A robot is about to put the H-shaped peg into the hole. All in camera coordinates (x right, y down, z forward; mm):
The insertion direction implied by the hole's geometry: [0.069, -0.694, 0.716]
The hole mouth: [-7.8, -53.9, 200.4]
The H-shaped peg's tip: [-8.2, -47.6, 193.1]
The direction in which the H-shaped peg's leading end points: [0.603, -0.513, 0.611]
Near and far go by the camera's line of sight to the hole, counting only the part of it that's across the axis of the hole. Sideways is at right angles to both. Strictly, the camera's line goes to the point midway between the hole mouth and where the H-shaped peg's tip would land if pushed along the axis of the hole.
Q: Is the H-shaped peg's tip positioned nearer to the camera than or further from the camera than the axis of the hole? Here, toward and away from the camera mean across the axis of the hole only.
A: Nearer
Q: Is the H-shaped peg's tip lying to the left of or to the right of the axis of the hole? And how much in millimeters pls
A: Right, 0.1 mm
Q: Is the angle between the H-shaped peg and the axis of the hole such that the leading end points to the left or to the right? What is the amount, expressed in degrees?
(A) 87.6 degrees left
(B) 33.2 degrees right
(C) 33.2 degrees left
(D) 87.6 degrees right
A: B
